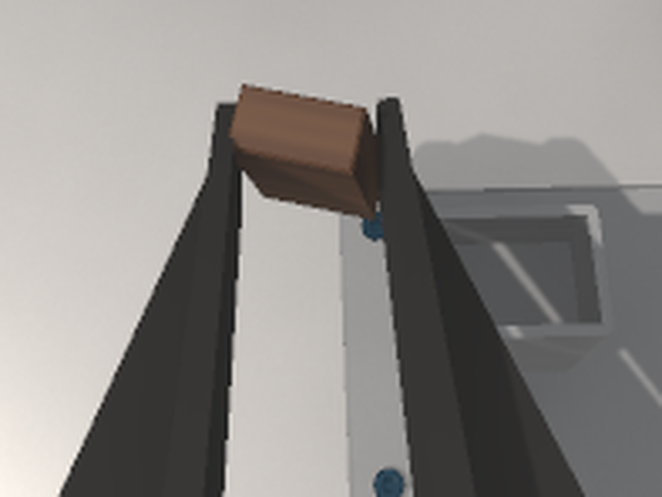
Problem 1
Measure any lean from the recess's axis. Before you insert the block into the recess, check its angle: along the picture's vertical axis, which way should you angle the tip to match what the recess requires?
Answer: Down

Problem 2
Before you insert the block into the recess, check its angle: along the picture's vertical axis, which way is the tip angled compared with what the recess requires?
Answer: Up

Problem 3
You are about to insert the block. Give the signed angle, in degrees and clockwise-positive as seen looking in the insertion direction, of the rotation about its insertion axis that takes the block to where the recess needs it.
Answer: -14.5°

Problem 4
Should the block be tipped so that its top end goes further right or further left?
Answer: right

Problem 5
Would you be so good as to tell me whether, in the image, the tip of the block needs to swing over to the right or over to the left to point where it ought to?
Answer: It needs to swing 7.7° over to the left.

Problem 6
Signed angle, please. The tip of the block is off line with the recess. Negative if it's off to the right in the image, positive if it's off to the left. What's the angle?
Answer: -7.7°

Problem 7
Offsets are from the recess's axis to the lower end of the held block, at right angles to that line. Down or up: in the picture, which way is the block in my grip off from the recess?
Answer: up

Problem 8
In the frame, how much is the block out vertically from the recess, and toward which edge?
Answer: 9.9 mm, toward the top edge

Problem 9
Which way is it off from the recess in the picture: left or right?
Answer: Left

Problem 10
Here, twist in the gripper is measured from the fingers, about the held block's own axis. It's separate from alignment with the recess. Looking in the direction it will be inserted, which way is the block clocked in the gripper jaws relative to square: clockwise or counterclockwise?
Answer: Clockwise

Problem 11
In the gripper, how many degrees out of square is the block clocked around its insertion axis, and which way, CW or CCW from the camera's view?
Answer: 14.4° CW

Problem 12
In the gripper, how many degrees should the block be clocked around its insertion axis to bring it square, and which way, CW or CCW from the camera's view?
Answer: 14.4° CCW
